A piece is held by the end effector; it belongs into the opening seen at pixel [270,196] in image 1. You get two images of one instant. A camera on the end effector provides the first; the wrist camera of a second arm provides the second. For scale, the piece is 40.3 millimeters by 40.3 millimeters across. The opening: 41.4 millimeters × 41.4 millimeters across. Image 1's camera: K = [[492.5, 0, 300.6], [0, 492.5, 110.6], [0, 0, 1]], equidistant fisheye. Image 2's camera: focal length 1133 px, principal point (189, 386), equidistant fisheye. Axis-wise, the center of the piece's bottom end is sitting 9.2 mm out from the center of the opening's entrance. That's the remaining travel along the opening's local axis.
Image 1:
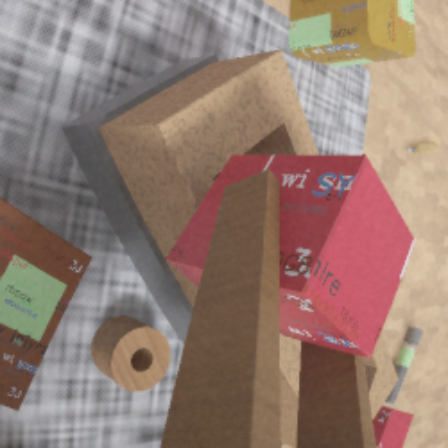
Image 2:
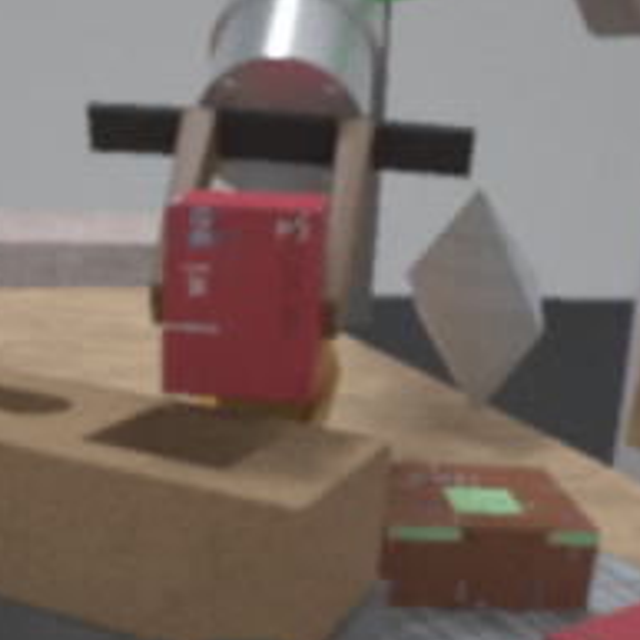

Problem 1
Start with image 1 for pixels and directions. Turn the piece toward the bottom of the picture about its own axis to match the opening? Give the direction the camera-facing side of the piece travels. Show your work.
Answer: Across its leading end, its midline runs from (205, 291) to (261, 195)
Matched to the opening, that would run from (195, 278) to (268, 208)
So it's rolled about 19° toward the bottom of the picture
So: No
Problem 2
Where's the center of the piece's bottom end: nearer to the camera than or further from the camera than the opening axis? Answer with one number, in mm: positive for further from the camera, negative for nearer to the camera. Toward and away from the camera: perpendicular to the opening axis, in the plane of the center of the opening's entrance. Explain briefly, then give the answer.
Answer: Image 1: leading end at (234, 241), opening at (270, 196)
Image 2: leading end at (244, 380), opening at (186, 435)
Let g be the gap along the axis, d the offset away from image 1's camera, and s the offset downward in image 1
s ≈ 17.5 mm
In image 1 it looks -10.5 mm out along the axis: 0.73 g + 0.69 d - 0.04 s = -10.5
In image 2 it looks 16.1 mm out along the axis: 0.96 g - 0.11 d + 0.26 s = 16.1
Solving: g = 9.3 mm, d = -24.0 mm
So: -24.0
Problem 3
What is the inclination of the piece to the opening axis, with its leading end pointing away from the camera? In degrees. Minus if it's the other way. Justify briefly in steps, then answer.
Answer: Leading end at (234, 241)
50 mm back along its center line: (368, 261)
If it were straight, that would be at (365, 263)
The difference has a component of 3.1 px further from the camera
At about 2.01 px/mm, that's 3.1 / 2.01 = 1.5 mm
Its rear end leans asin(1.5 / 50) = 2° that way, so its leading end points nearer to the camera
So: -2
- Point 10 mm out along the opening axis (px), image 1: (290, 197)
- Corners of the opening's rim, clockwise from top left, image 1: (212, 178), (284, 122), (317, 210), (256, 272)
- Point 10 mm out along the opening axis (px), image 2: (188, 397)
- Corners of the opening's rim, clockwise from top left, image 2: (76, 439), (156, 405), (290, 431), (223, 470)
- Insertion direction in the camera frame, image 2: [-0.05, 0.97, 0.24]
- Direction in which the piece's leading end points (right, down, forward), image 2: [-0.03, 0.97, 0.26]
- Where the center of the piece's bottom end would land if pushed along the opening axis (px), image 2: (242, 412)
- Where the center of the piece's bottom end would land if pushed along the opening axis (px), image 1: (216, 238)
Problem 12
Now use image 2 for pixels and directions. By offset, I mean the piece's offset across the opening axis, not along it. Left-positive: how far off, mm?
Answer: -14.6 mm
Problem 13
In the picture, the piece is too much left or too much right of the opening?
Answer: Too much right
